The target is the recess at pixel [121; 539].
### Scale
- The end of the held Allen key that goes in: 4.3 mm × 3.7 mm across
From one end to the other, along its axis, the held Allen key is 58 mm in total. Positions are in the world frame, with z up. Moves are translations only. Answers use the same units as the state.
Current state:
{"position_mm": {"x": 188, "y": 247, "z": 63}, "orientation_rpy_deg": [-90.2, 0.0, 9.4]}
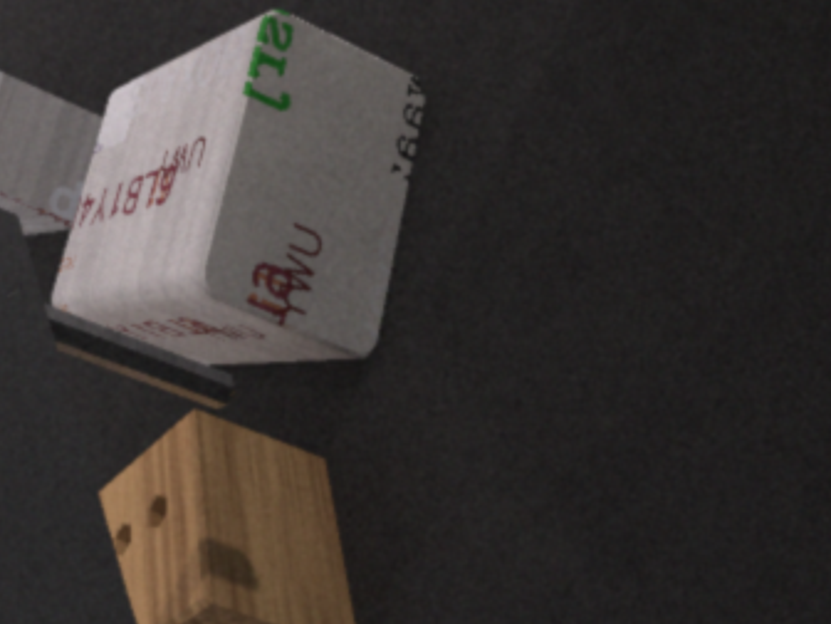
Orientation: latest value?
[-90.2, 0.0, 9.4]

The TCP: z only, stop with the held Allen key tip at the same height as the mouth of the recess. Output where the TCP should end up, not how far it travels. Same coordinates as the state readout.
{"x": 188, "y": 247, "z": 56}
